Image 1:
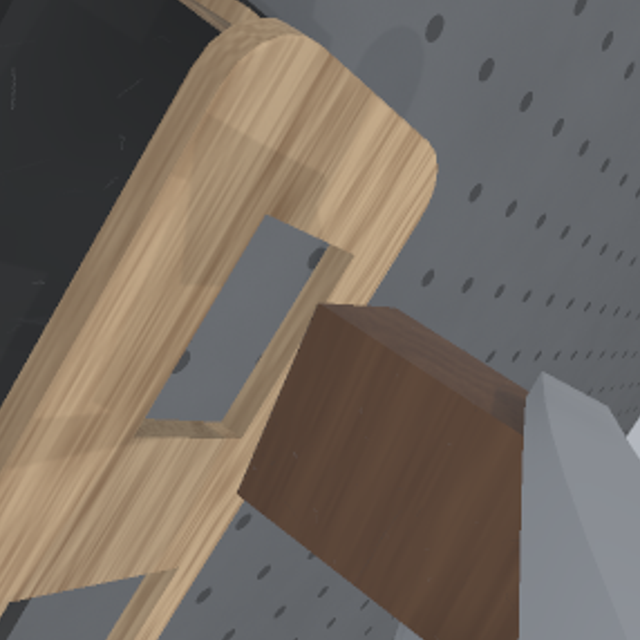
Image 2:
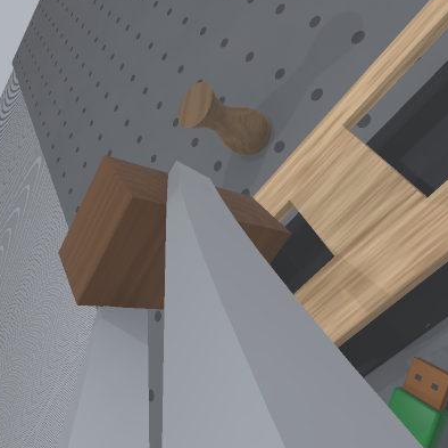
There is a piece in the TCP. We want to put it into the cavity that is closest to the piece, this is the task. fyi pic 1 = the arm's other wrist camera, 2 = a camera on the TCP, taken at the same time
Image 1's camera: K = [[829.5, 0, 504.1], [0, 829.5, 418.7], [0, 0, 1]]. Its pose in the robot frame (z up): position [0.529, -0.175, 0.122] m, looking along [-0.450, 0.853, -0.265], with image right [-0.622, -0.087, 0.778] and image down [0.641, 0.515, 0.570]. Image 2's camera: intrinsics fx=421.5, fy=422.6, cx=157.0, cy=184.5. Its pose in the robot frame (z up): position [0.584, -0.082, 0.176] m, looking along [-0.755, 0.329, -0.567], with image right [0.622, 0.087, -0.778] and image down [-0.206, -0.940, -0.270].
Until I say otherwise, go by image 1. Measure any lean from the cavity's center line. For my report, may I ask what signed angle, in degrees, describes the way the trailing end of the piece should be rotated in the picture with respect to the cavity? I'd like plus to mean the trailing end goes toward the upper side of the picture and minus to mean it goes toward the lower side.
-3°

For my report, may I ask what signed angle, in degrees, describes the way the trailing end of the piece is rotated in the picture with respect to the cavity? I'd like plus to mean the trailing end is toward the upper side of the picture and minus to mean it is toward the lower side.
+3°

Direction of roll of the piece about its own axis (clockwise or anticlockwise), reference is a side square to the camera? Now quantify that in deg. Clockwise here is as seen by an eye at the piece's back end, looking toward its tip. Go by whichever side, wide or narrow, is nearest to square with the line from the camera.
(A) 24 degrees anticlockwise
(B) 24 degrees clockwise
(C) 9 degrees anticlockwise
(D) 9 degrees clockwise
A

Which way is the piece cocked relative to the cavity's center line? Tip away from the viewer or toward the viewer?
Away

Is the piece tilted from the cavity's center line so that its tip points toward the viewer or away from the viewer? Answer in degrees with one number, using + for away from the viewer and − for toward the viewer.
3

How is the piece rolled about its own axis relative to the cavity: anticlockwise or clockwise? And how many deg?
Anticlockwise, 9 degrees

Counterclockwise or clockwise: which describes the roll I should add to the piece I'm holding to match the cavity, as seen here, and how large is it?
Clockwise, 9°.
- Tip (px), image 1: [317, 396]
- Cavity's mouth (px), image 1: [252, 339]
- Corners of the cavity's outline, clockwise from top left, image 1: [265, 213], [354, 255], [241, 438], [133, 437]
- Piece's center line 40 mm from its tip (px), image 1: [501, 525]
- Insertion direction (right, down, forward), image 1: [-0.78, -0.57, 0.26]
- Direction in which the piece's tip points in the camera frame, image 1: [-0.80, -0.52, 0.30]
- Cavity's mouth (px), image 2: [272, 264]
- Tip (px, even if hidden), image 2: [245, 254]
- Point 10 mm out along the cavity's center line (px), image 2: [255, 259]
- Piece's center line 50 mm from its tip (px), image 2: [131, 235]
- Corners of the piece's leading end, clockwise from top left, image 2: [252, 198], [290, 233], [237, 311], [207, 271]
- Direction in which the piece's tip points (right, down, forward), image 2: [0.80, 0.21, 0.57]
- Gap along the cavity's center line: 16.4 mm
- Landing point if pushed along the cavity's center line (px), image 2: [273, 261]
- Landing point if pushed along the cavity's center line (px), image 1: [250, 344]

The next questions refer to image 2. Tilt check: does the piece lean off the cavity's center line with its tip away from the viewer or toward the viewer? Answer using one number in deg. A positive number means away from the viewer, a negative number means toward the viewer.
-1
